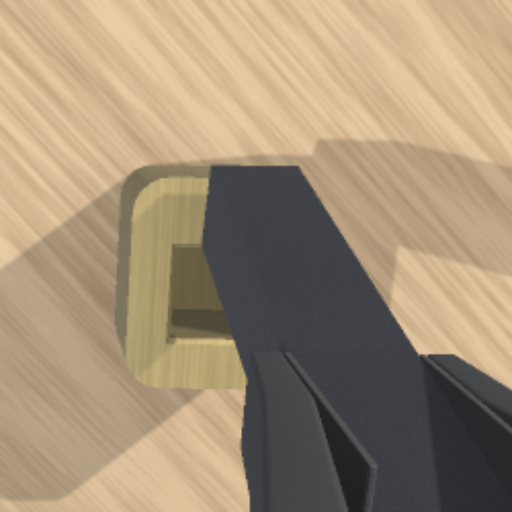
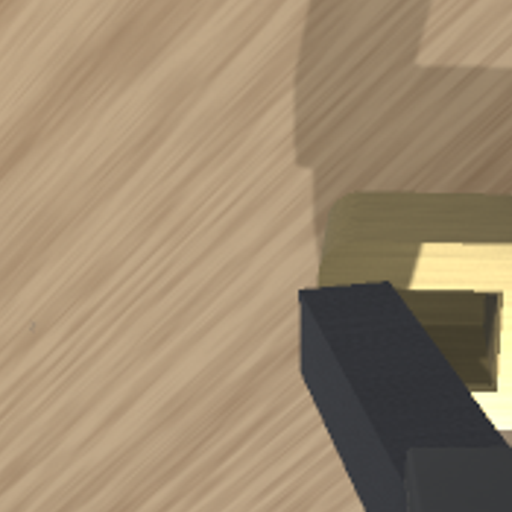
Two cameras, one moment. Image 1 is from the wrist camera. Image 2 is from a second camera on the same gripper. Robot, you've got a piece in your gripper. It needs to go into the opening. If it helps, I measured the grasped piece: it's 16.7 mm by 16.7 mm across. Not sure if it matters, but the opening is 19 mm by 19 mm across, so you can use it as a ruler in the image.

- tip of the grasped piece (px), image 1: (248, 206)
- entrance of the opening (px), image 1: (220, 295)
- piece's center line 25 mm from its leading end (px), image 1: (276, 264)
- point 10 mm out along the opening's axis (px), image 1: (230, 306)
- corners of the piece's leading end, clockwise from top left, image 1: (211, 164), (298, 166), (284, 245), (201, 244)
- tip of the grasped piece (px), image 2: (344, 327)
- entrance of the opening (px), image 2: (444, 341)
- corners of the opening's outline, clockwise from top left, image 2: (394, 293), (498, 295), (492, 387), (392, 385)
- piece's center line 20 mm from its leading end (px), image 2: (372, 375)
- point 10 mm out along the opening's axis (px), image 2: (446, 365)
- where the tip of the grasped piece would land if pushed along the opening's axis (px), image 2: (345, 321)
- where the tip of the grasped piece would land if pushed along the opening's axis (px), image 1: (246, 204)
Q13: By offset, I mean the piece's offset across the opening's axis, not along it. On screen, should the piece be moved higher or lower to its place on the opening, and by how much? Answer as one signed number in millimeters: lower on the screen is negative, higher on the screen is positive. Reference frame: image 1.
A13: -18.4 mm
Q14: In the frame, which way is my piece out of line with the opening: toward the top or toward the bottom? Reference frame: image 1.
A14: top
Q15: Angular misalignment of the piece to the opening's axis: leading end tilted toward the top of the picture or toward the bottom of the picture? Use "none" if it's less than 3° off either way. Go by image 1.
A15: up
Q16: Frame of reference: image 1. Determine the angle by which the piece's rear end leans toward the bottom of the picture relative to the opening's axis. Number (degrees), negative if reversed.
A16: 16
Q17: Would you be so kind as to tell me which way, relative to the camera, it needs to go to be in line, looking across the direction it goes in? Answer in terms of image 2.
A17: Away from the camera
